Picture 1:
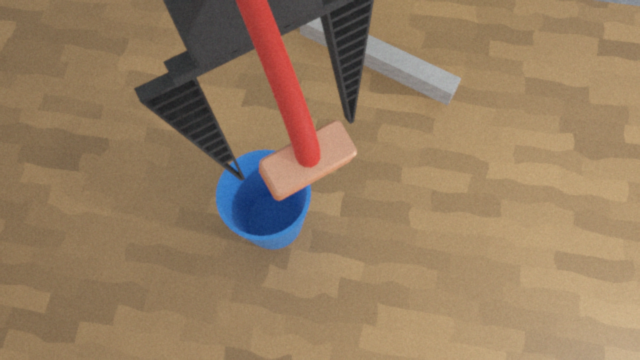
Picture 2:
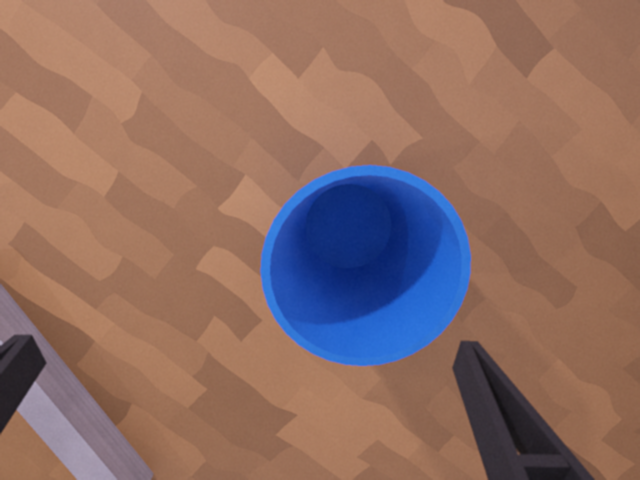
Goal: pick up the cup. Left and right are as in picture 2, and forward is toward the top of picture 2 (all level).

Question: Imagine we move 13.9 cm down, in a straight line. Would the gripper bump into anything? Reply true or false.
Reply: true
